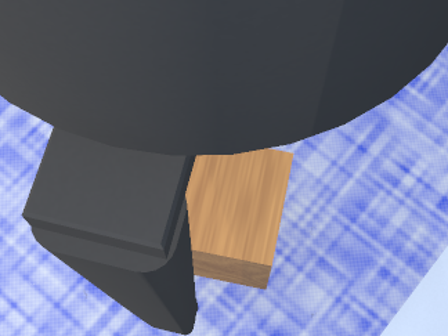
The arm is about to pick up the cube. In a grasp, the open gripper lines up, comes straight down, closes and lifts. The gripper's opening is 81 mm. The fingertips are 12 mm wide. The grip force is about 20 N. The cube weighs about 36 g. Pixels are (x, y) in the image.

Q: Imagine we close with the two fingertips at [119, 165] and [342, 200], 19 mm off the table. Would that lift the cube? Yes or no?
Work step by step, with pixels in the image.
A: Way in: clear.
The fingers overlap it by 20 mm from their tips.
Width at the pads: 39 mm
Once gripped, the pads press on it head-on.
Weight: about 36 g
Center of mass: [224, 213], 12 mm horizontally from the middle of where it's gripped
The pads can hold that.
Answer: Yes
